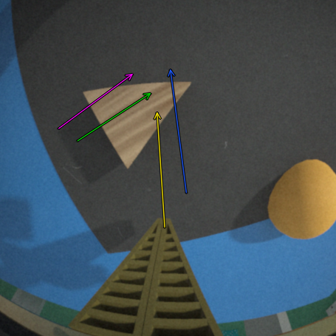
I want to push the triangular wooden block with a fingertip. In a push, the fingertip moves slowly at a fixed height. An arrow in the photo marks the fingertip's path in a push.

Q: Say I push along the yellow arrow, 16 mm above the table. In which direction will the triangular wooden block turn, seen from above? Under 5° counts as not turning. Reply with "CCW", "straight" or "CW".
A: CCW
